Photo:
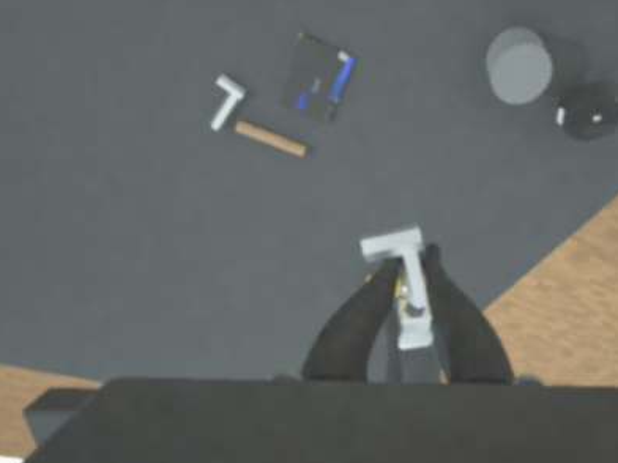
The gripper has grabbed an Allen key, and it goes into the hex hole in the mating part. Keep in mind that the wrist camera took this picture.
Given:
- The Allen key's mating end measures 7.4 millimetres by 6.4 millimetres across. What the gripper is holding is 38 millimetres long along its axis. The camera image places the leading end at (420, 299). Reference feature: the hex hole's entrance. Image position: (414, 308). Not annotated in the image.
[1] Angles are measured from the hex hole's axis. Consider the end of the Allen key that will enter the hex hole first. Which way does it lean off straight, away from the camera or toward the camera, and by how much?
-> Toward the camera, 3°
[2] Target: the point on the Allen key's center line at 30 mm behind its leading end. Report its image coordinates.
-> (409, 248)
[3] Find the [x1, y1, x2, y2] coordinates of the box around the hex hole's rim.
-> [404, 299, 425, 318]
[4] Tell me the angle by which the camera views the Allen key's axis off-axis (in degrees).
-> 29°
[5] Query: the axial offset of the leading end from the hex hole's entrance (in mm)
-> 6.4 mm
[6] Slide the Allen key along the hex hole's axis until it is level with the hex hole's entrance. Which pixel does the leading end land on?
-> (419, 307)
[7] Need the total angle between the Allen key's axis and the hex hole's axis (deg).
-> 8°
